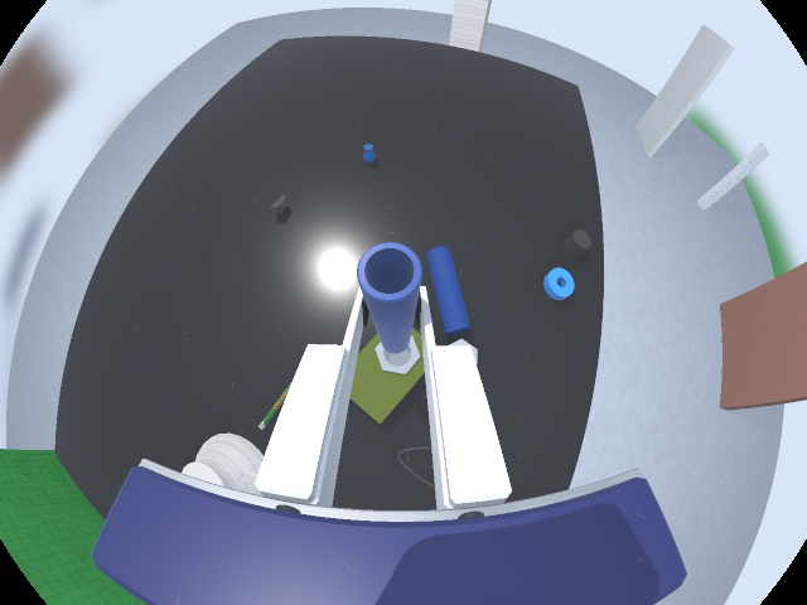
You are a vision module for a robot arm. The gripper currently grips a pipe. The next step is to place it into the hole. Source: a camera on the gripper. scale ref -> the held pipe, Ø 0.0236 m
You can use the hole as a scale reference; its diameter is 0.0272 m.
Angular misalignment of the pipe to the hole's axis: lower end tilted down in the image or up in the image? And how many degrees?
0°
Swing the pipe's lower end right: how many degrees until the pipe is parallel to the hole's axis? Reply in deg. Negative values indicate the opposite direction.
0
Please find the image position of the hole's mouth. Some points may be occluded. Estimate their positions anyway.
(397, 352)
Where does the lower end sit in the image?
(395, 339)
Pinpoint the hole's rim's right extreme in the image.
(410, 352)
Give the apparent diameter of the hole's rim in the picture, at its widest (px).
25
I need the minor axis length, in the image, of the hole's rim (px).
24
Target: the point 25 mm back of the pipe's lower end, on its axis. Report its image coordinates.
(394, 333)
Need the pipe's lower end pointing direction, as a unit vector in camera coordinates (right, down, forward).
[-0.01, 0.30, 0.95]
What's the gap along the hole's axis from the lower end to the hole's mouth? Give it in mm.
Unclear from nearly end-on: probably 61 to 93 mm. A side view would settle it.
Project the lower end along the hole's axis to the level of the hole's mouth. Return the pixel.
(396, 352)
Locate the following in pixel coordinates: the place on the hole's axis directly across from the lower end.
(396, 339)
